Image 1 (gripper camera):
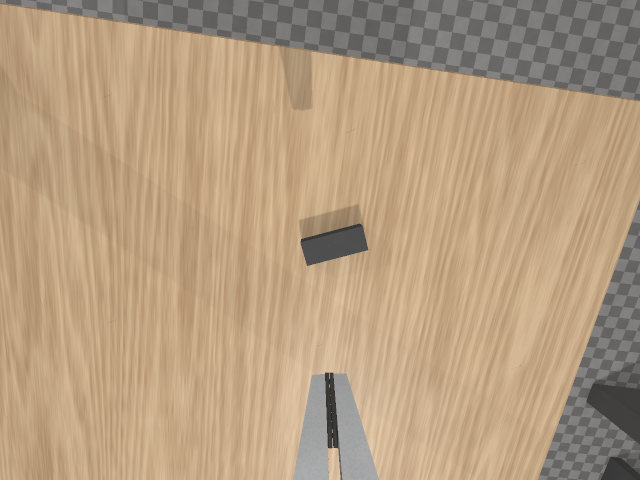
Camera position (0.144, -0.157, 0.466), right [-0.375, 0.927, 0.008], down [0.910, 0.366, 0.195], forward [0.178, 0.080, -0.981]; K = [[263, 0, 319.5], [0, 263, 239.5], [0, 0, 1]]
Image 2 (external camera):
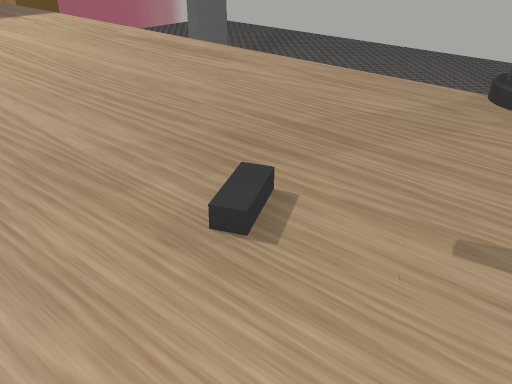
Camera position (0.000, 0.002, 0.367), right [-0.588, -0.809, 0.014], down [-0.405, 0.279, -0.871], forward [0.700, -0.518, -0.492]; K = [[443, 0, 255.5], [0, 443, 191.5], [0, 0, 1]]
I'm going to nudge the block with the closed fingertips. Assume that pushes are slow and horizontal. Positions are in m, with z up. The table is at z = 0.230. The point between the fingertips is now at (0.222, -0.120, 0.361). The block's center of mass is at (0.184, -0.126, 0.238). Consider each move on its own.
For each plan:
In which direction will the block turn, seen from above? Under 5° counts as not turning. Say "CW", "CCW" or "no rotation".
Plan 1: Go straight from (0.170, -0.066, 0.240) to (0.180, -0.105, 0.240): no rotation
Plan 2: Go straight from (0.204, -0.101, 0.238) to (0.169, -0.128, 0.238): CCW
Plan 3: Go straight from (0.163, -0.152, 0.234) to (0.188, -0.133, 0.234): CCW
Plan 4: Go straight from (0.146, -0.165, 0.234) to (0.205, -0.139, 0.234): CCW
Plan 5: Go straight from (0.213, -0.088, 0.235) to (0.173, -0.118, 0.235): CCW
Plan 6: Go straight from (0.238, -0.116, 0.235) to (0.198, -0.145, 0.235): CW
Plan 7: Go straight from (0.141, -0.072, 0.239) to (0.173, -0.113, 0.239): no rotation
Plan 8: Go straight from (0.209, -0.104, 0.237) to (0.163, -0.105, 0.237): CCW
